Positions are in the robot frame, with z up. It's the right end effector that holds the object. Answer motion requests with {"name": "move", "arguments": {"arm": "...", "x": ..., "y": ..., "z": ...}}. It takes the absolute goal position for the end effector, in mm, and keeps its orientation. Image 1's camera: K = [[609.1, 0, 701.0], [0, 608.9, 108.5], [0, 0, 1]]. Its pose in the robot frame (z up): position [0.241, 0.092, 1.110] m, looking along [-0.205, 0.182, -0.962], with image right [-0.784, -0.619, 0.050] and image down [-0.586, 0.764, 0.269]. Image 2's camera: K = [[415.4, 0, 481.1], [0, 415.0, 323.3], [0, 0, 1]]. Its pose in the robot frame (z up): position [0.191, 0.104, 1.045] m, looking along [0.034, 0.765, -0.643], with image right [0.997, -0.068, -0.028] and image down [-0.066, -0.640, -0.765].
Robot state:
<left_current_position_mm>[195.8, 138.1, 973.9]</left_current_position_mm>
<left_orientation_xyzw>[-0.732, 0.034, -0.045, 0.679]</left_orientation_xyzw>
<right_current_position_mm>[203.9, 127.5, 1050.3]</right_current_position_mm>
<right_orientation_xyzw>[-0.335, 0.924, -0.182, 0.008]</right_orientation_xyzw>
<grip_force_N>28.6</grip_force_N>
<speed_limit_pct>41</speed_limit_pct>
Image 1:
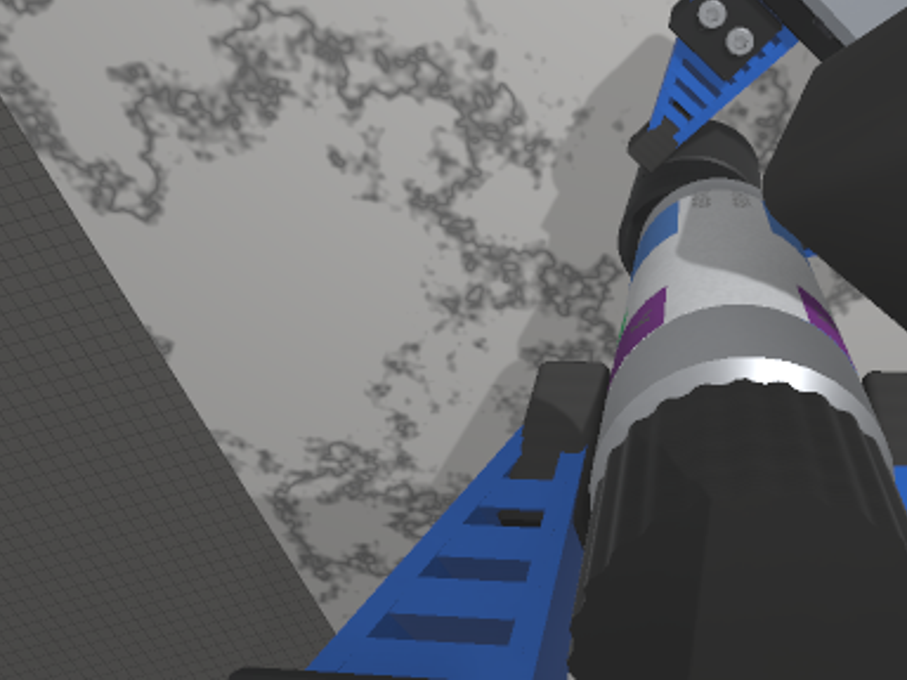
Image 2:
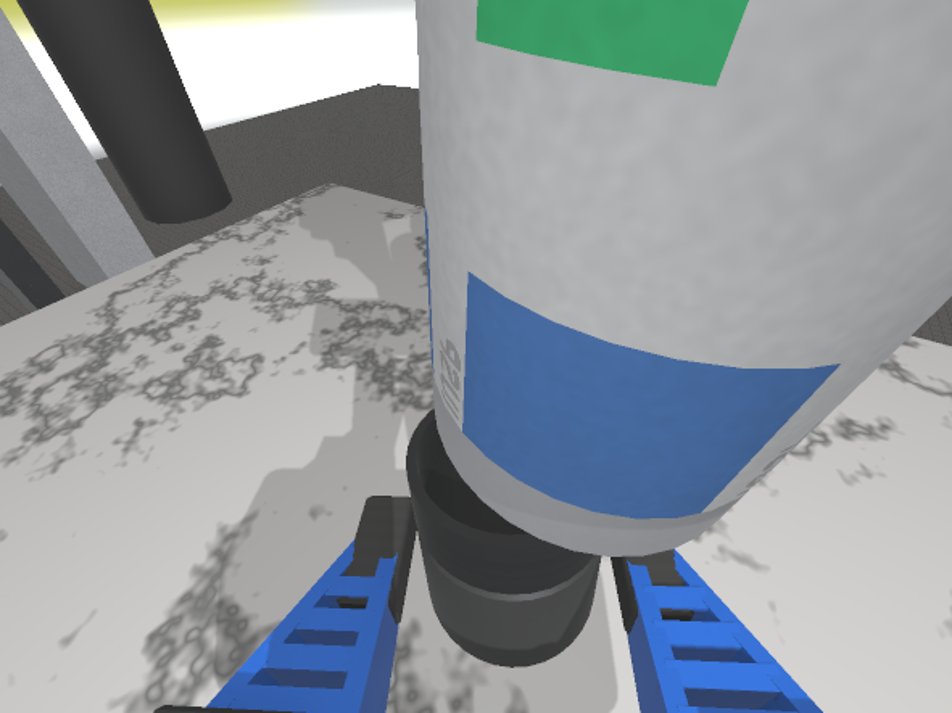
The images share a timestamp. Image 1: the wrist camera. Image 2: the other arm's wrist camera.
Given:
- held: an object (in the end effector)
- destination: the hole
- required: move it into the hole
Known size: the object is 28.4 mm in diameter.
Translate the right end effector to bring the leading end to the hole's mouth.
{"name": "move", "arguments": {"arm": "right", "x": 198.9, "y": 140.3, "z": 1024.8}}
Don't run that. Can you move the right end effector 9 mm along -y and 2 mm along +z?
{"name": "move", "arguments": {"arm": "right", "x": 203.9, "y": 118.5, "z": 1052.3}}
